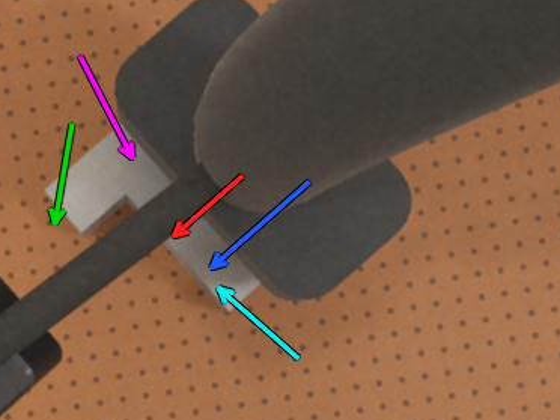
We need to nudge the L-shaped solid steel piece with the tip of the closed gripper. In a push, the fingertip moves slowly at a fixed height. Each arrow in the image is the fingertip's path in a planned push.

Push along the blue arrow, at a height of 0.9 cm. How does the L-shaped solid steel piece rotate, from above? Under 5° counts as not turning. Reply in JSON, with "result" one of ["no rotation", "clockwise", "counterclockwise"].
{"result": "clockwise"}
